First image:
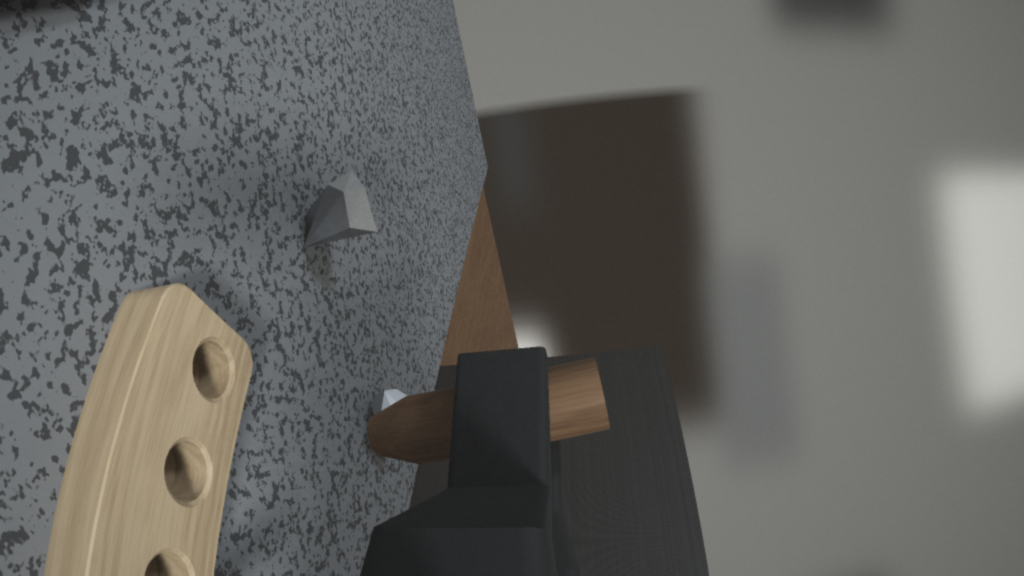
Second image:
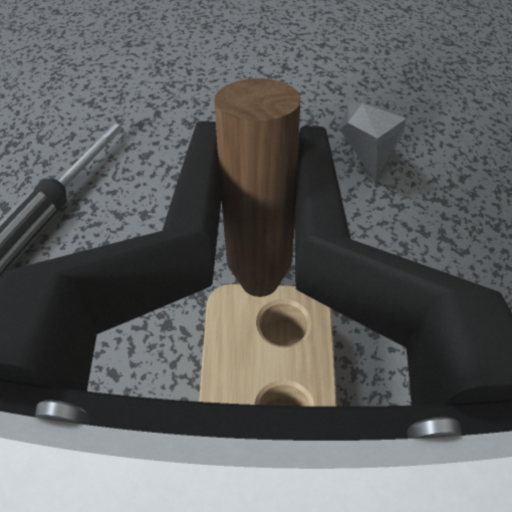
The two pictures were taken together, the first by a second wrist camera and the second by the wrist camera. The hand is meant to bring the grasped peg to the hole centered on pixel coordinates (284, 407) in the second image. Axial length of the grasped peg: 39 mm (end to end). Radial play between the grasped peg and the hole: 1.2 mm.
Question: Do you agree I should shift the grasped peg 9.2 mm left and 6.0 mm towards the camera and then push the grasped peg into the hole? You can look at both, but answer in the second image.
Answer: No. That move goes the wrong way. Tilt the grasped peg's back end 3° right and 6° towards the camera, pivoting on its tip. Move the grasped peg 9.2 mm right and 6.0 mm towards the camera. Then guide it straight in.
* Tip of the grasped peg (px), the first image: [376, 435]
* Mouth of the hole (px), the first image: [189, 472]
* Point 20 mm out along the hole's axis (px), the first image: [255, 479]
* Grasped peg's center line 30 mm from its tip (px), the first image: [548, 404]
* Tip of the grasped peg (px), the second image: [260, 282]
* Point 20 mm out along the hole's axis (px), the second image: [290, 380]
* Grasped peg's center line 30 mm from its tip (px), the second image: [258, 150]
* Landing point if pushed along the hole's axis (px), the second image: [253, 382]
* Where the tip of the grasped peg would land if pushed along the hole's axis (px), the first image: [171, 429]
